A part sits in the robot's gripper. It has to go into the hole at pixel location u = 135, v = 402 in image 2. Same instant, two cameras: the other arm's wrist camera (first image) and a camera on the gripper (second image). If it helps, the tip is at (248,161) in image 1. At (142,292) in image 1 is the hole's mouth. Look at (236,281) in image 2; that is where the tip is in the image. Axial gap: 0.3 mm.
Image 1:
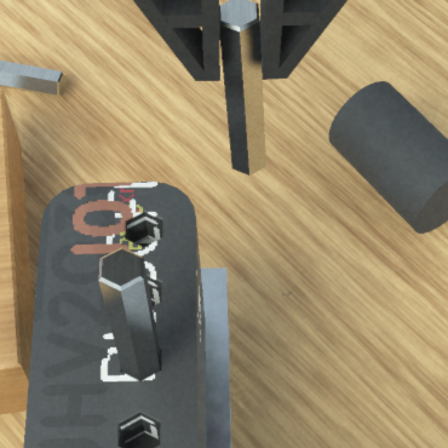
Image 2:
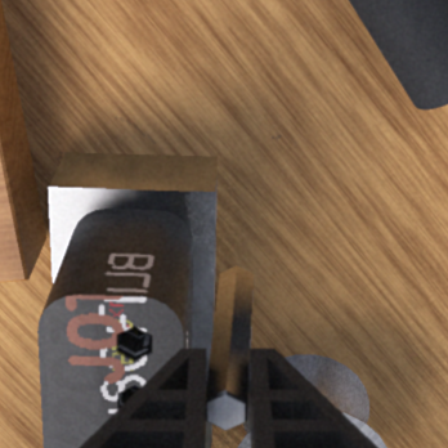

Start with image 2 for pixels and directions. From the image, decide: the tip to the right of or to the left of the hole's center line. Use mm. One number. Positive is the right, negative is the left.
15.6

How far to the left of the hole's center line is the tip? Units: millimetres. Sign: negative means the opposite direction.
-15.6

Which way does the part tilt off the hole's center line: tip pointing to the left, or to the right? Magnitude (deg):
right, 2°

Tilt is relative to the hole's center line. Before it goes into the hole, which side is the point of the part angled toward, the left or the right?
It's angled toward the right.

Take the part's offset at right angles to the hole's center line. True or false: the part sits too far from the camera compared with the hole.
False

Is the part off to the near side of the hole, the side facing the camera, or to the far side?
near
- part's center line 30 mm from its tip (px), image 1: (240,38)
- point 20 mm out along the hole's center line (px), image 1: (129,221)
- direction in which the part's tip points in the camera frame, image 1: [0.03, 0.46, 0.89]
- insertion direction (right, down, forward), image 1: [-0.01, 0.48, 0.88]
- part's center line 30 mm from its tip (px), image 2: (227,388)
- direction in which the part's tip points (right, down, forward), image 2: [0.06, -0.35, 0.94]
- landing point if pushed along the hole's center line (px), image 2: (236,280)
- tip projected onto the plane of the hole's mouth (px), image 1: (248,162)
